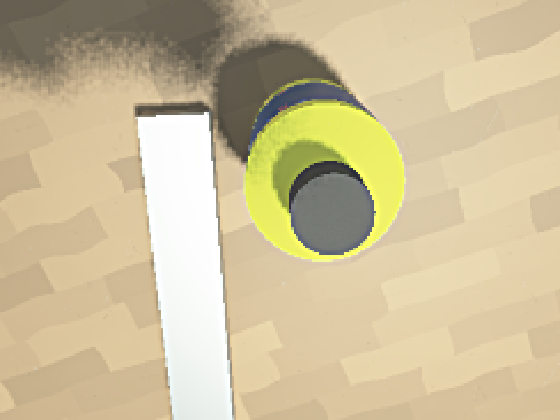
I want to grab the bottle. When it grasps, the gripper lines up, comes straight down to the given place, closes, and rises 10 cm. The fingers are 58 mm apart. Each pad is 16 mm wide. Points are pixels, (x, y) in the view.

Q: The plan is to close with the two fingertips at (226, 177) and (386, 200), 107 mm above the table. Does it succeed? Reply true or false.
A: true
